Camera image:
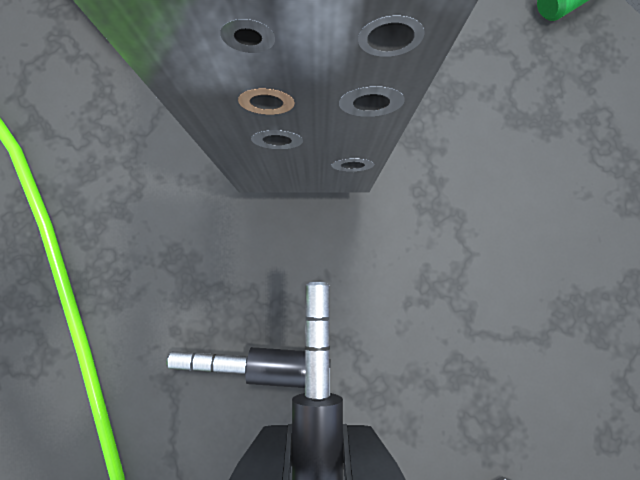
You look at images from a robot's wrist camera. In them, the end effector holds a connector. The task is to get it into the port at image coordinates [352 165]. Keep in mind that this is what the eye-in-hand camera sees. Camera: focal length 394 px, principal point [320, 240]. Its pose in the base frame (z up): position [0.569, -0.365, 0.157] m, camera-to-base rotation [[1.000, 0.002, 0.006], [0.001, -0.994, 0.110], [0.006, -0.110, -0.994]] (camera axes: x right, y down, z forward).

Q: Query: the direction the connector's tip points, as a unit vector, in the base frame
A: [0.00, 1.00, 0.00]
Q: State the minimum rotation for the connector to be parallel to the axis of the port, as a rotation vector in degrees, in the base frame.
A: [0, 0, 0]
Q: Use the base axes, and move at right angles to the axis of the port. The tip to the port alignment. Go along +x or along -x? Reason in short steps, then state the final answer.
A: Move right ≈ 9.6 mm, along [1.00, 0.00, 0.05]
Move farther from the camera ≈ 0.7 mm, along [0.05, 0.00, -1.00]
x: 9.6 × 1.0 + 0.7 × 0.05 = 9.6 mm
So: +x
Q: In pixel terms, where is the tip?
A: [317, 281]
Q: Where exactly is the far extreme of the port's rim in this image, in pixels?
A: [352, 168]
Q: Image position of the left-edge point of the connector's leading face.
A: [309, 281]
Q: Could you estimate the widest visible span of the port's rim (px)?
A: 24 px
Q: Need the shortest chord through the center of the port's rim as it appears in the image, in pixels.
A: 7 px
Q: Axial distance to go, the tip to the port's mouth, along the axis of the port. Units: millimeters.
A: 32.1 mm
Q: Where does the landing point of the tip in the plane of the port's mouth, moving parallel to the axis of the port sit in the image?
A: [317, 164]
